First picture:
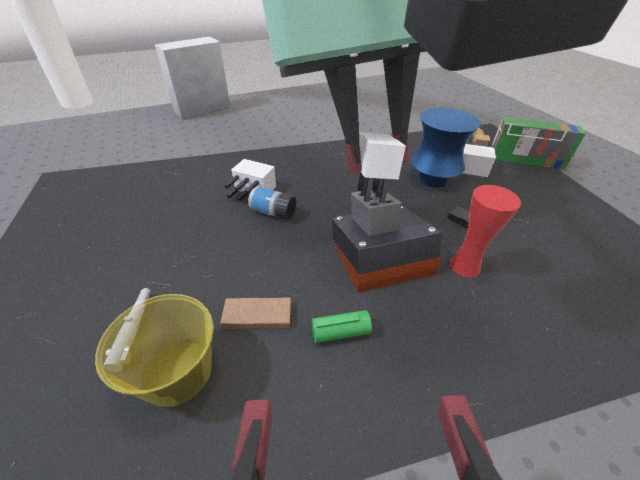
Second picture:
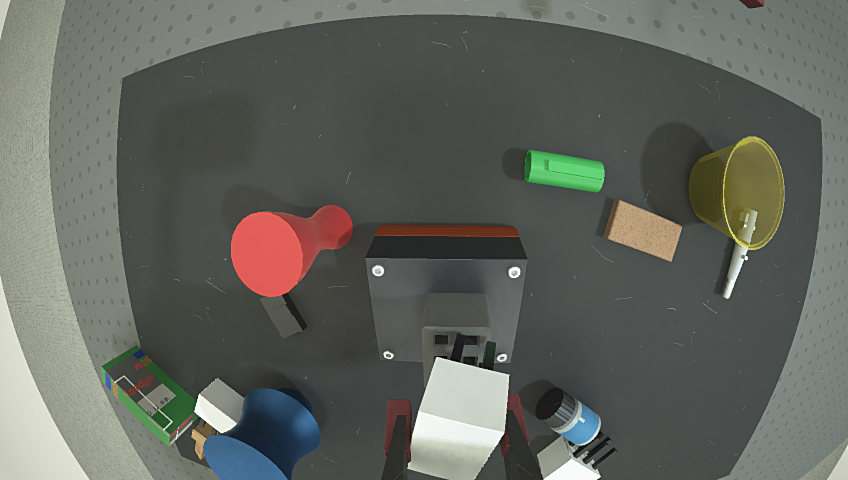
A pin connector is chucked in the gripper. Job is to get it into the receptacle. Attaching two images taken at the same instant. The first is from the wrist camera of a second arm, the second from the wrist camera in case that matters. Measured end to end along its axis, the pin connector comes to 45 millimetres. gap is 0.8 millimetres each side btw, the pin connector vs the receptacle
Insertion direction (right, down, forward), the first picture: [0.07, 0.89, 0.46]
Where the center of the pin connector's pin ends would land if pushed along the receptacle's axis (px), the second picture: (468, 356)
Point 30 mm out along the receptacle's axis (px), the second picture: (454, 420)
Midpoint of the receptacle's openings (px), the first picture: (375, 197)
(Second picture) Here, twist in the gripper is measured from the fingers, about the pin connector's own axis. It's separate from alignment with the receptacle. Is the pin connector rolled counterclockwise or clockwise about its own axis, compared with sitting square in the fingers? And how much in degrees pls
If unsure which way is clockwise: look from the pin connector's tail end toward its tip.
11° clockwise
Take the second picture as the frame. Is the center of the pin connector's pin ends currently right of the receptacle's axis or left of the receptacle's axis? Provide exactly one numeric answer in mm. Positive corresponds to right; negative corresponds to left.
+5.4
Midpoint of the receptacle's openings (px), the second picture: (455, 361)
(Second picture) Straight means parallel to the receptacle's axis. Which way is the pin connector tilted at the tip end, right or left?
Right
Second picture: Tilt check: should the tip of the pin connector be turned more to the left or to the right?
left
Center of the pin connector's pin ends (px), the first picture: (370, 195)
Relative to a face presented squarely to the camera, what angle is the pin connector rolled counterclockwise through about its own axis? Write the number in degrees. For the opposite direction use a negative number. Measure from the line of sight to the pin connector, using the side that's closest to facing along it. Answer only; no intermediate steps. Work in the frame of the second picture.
-5
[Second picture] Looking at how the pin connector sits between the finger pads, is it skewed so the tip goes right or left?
Right
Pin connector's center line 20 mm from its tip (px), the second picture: (460, 398)
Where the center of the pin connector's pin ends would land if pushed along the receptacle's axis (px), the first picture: (370, 199)
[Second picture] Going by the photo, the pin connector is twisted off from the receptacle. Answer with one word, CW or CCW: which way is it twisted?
CW
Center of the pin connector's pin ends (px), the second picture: (468, 362)
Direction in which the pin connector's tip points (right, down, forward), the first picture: [-0.10, 0.88, 0.47]
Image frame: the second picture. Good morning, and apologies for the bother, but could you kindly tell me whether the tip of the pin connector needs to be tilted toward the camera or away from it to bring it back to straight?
Toward
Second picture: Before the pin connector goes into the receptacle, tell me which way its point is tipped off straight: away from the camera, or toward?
Away
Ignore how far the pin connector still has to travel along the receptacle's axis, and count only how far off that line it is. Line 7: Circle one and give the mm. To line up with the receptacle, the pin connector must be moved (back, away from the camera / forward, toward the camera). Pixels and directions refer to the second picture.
Back, away from the camera, 2.9 mm
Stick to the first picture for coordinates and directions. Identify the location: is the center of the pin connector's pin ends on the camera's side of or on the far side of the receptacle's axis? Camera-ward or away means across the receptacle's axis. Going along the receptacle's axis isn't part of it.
Camera's side
